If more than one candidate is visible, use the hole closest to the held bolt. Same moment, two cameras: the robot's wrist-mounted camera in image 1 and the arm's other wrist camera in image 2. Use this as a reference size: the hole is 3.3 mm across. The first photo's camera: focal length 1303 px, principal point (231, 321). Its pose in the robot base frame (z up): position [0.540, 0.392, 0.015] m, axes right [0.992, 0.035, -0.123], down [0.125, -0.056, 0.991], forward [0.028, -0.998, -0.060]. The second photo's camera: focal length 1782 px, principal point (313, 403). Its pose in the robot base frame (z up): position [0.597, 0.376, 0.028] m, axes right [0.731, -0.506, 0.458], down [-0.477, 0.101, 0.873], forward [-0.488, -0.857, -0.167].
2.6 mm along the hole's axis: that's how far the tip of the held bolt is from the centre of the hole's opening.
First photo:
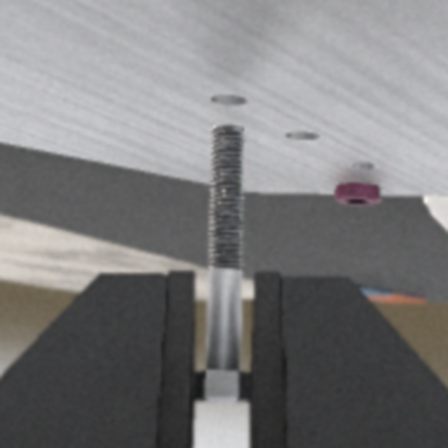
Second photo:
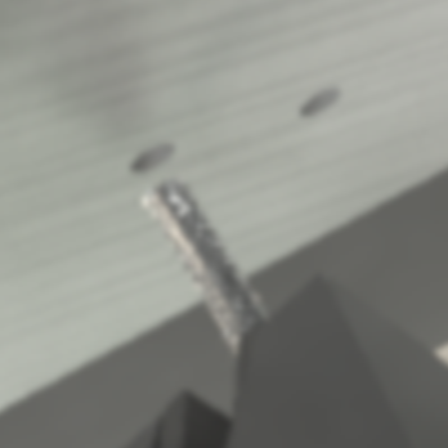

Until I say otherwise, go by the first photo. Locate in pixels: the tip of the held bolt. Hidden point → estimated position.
(228, 127)

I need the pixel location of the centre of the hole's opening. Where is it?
(229, 100)

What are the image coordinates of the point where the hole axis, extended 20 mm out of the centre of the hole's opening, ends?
(216, 330)

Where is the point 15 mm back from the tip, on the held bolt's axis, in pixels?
(224, 301)

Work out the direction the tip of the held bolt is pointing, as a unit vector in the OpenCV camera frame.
[0.02, -0.99, 0.10]

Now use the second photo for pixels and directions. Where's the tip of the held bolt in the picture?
(164, 190)

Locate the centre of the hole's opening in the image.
(152, 158)

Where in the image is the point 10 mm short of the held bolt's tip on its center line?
(241, 317)

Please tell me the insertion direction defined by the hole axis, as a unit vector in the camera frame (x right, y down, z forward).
[-0.48, -0.84, 0.24]

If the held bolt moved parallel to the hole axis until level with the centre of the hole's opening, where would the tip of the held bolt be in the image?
(145, 157)

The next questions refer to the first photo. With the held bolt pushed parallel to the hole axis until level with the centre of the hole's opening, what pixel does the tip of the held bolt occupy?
(229, 97)

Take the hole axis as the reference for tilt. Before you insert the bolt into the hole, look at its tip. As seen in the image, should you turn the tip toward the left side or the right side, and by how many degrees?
The right side, 2 degrees

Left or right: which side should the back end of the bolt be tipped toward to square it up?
Left

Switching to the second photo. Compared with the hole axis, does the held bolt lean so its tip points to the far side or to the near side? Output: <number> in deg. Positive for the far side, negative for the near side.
+1

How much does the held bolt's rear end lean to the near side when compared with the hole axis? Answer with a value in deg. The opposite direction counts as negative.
+1
